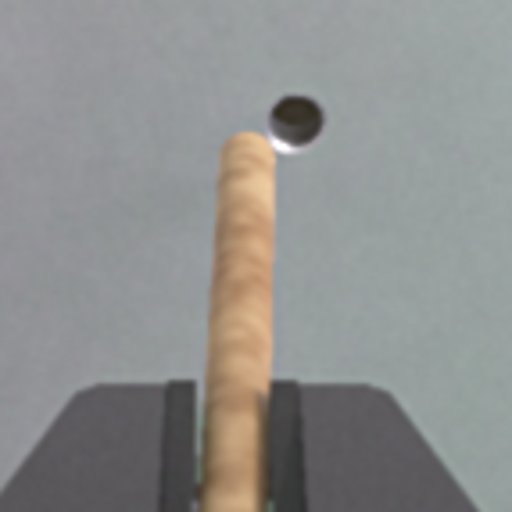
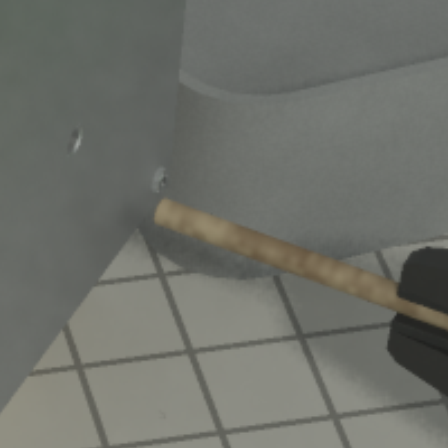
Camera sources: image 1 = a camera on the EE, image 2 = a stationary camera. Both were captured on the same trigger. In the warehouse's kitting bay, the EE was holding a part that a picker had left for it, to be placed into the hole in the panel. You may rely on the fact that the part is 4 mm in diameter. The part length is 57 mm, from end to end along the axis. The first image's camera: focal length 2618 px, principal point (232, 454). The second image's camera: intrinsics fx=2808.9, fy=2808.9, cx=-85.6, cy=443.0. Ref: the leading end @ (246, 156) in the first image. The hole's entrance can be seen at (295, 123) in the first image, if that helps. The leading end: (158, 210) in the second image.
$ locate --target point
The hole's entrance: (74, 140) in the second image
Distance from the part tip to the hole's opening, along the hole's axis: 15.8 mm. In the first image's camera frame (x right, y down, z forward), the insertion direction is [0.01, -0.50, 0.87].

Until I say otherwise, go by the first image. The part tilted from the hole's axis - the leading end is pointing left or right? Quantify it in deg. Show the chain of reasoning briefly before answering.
Leading end at (246, 156)
30 mm back along its center line: (238, 355)
If it were straight, that would be at (246, 351)
The difference has a component of 8.0 px left
At about 16.32 px/mm, that's 8.0 / 16.32 = 0.5 mm
Its back end leans asin(0.5 / 30) = 1° that way, so its leading end points right
Final answer: 1° right
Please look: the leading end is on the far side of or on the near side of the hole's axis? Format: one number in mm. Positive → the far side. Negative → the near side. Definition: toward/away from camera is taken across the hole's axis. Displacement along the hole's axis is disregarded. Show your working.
The first image: leading end at (246, 156), hole at (295, 123)
The second image: leading end at (158, 210), hole at (74, 140)
Let g be the gap along the axis, d the offset away from the first image's camera, and s the offset to the right in the first image
s ≈ -3.7 mm
In the first image it looks 2.2 mm out along the axis: 0.38 g + 0.92 d + 0.02 s = 2.2
In the second image it looks 14.8 mm out along the axis: 0.95 g + 0.24 d - 0.2 s = 14.8
Solving: g = 15.8 mm, d = -4.1 mm
Final answer: -4.1
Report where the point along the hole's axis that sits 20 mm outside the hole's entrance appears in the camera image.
(300, 232)
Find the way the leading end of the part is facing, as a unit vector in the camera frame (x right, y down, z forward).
[0.02, -0.50, 0.86]
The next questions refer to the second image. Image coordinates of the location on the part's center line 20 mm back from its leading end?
(286, 256)
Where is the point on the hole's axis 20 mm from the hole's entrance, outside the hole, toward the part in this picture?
(199, 184)
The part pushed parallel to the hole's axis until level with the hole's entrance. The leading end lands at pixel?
(60, 175)
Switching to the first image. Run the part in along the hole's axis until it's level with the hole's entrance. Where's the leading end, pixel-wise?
(246, 74)
